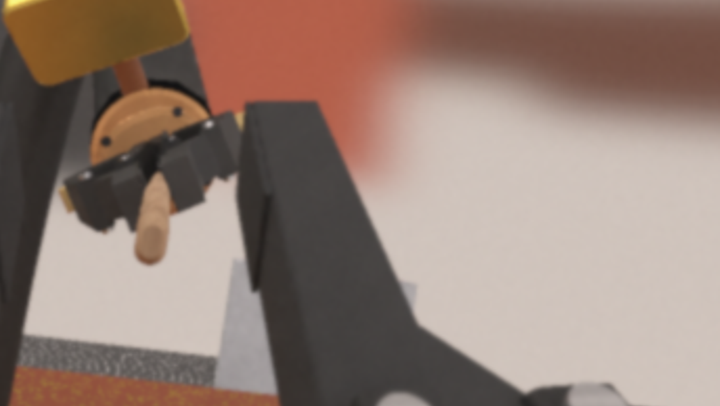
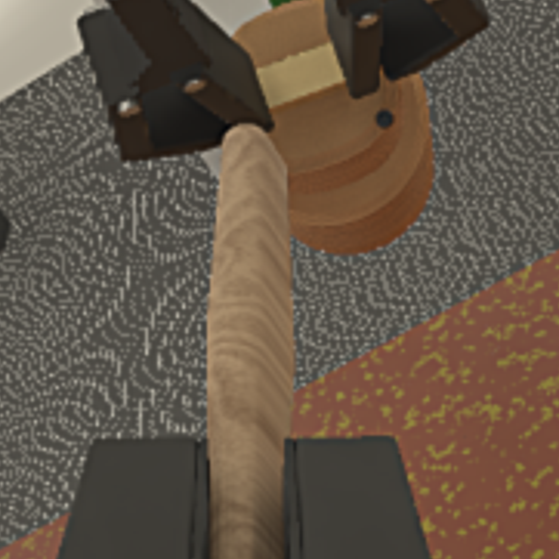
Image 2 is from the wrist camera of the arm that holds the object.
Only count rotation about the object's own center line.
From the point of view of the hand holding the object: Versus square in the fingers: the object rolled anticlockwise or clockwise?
Anticlockwise
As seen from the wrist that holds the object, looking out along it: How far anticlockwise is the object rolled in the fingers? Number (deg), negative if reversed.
31.7
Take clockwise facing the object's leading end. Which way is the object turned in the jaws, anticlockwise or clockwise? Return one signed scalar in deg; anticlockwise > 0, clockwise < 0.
-31.7
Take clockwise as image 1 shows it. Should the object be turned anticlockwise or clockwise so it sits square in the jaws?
Anticlockwise
